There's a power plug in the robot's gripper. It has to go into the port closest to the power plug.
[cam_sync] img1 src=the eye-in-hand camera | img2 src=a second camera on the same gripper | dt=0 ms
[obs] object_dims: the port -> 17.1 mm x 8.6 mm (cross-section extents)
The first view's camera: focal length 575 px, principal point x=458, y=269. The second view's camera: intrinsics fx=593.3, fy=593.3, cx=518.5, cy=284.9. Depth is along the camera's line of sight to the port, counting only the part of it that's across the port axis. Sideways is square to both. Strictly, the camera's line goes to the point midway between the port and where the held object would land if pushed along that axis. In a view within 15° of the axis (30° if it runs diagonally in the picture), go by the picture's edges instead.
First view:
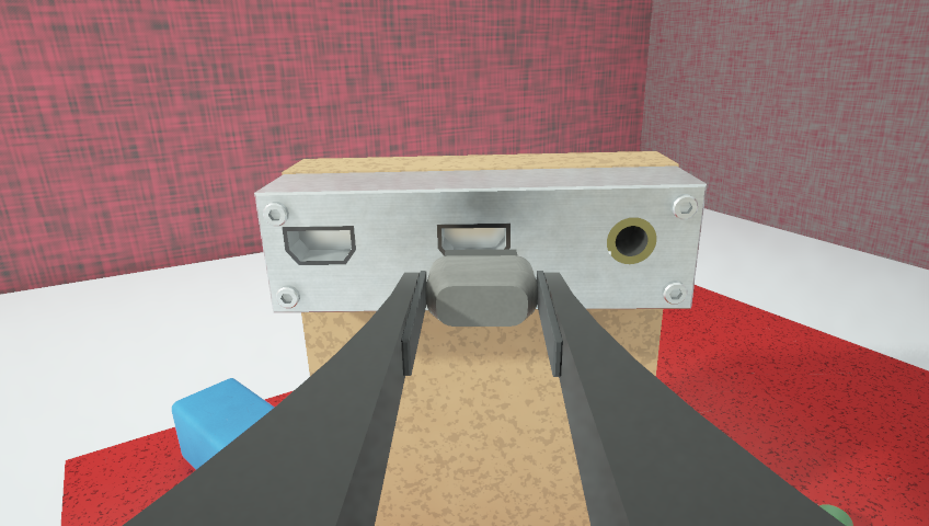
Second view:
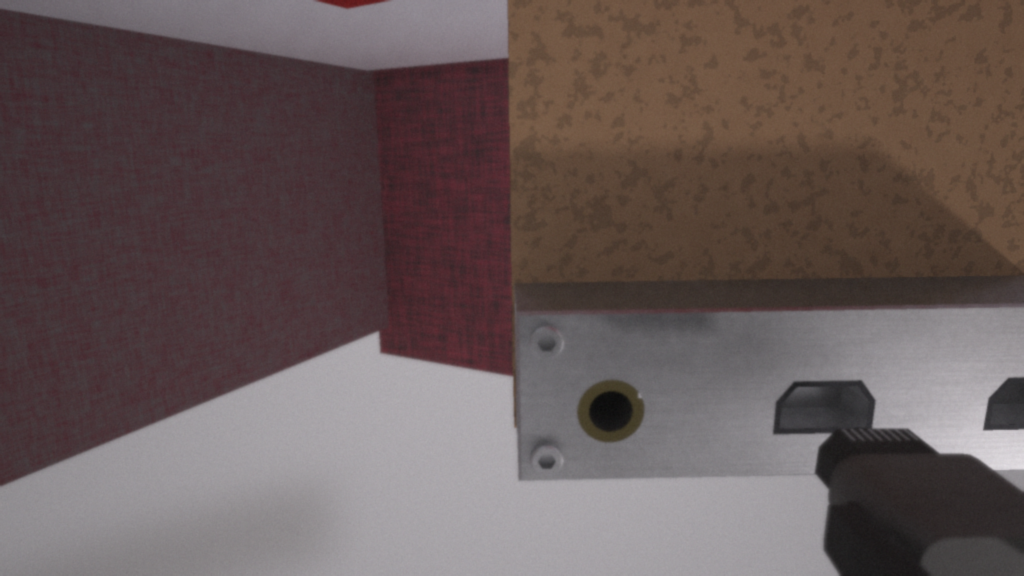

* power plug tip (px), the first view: x=480, y=265
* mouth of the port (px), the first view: x=473, y=243
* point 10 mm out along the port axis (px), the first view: x=473, y=256
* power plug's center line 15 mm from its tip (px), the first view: x=481, y=286
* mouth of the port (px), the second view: x=825, y=407
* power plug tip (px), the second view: x=867, y=450
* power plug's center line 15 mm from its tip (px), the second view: x=928, y=507
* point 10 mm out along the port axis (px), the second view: x=854, y=431
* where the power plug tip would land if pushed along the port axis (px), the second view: x=815, y=407
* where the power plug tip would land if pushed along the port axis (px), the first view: x=480, y=243

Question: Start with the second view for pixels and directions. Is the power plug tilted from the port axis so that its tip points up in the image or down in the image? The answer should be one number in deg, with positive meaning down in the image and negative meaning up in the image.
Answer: -3

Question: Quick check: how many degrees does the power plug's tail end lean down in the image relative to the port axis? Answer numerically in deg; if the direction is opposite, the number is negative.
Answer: 3

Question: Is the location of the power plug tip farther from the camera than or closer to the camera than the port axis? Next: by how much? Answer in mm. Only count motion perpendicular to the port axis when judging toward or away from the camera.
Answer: 1.4 mm closer

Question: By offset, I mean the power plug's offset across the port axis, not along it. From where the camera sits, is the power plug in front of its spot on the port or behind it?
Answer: in front

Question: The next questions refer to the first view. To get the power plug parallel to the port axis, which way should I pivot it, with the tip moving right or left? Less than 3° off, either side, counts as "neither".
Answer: neither
